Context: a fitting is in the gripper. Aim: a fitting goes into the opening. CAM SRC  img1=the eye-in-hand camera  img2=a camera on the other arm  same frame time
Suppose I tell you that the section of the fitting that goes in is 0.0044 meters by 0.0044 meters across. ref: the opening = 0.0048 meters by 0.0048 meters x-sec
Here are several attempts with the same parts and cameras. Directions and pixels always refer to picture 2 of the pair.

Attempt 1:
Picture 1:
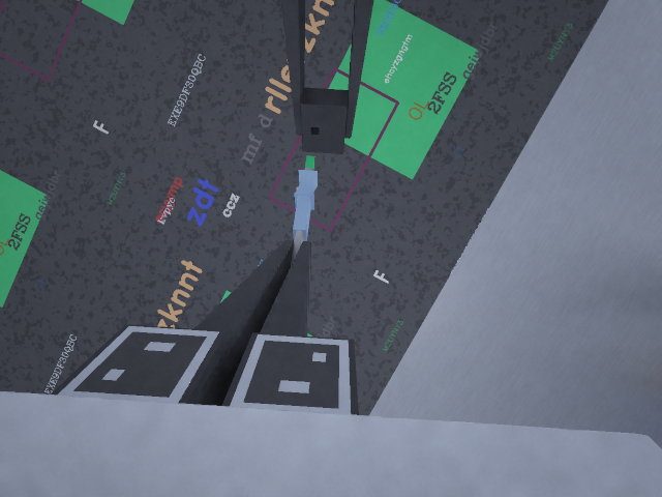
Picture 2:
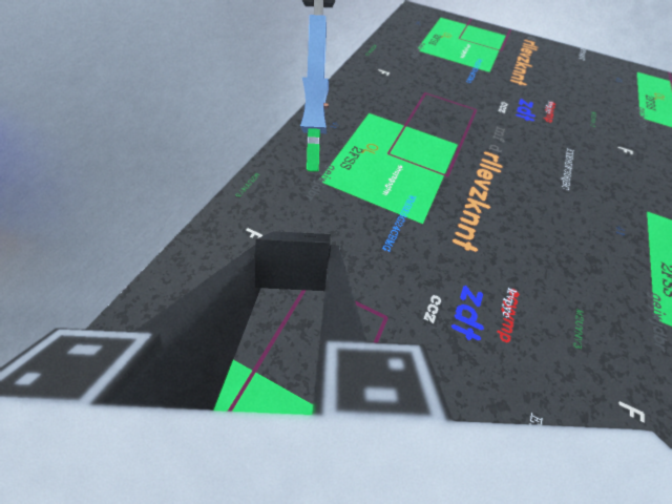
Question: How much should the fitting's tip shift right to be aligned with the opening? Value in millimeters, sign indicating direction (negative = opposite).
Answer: 0.0
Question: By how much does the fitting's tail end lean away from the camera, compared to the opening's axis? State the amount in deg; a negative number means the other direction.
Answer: 0
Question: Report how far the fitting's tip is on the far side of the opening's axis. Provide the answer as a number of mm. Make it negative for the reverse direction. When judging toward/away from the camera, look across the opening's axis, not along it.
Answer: 0.0
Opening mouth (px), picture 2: [310, 236]

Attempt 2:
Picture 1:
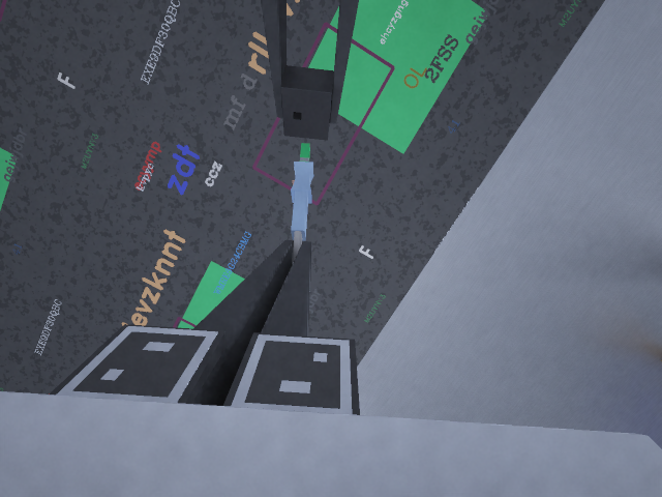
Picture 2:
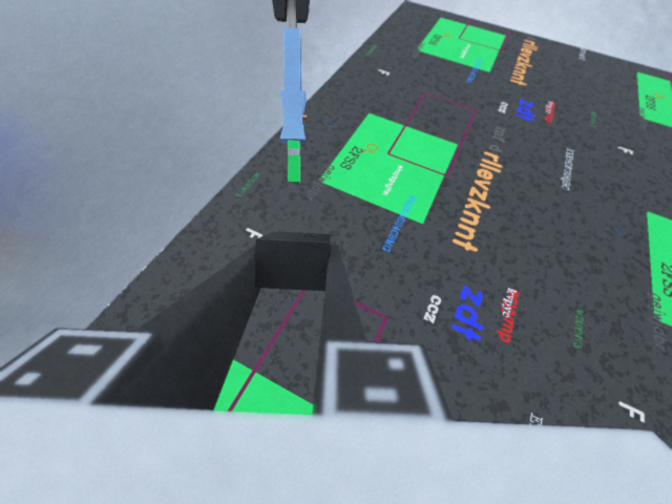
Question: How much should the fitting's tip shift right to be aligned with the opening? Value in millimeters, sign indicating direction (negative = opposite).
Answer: 6.9
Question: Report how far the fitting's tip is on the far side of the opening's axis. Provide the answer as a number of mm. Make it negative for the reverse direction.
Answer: 1.0
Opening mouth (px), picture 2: [310, 236]

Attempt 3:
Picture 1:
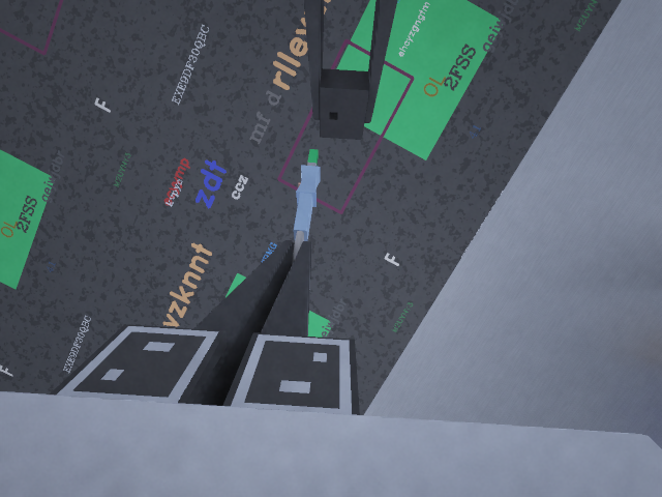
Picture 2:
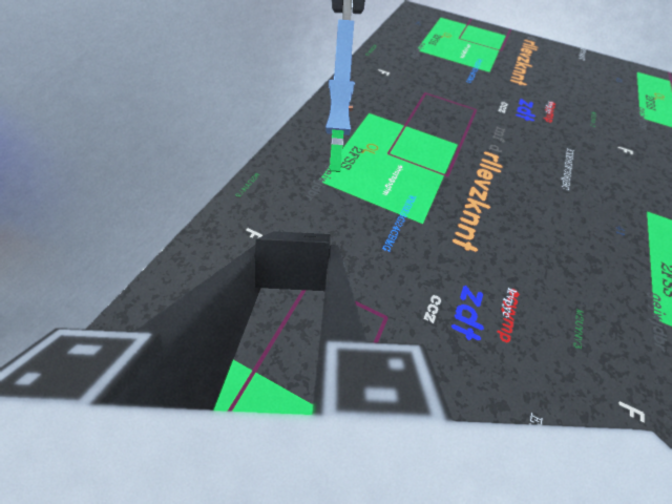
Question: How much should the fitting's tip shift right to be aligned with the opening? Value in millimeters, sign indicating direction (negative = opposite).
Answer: -8.8
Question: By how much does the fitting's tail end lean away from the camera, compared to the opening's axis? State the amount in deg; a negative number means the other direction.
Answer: 0
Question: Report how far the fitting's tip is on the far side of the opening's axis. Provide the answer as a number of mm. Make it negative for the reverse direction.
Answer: 2.9
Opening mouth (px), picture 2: [310, 236]

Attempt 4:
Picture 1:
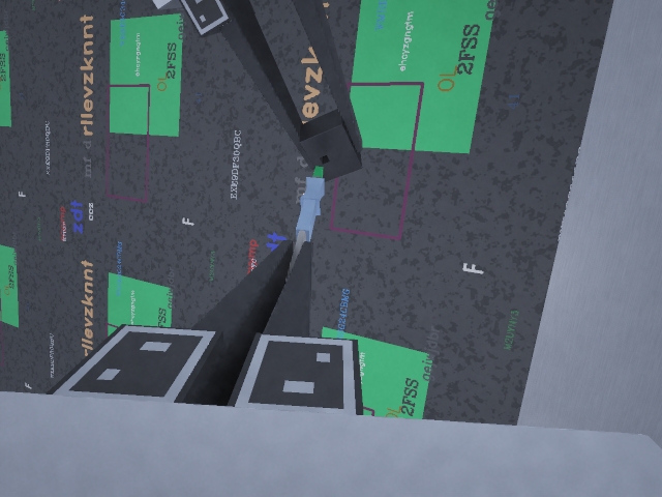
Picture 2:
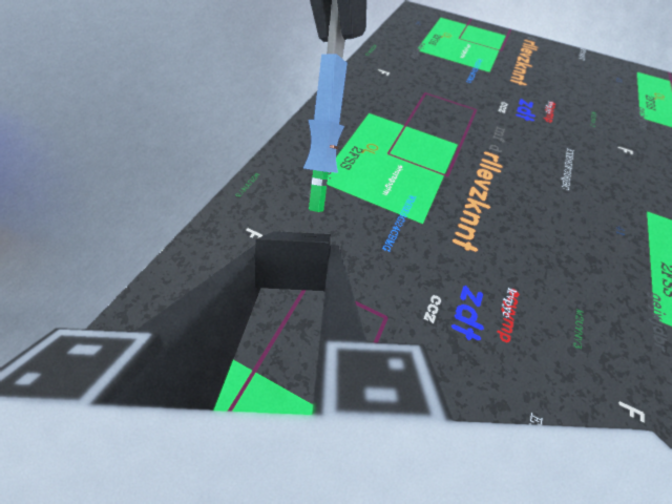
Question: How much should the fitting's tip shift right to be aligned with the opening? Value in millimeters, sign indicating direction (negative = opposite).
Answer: -1.9
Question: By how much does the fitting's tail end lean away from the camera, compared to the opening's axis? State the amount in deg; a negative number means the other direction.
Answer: -8
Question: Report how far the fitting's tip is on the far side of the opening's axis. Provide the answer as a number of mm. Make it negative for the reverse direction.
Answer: -2.3
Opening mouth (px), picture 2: [310, 236]
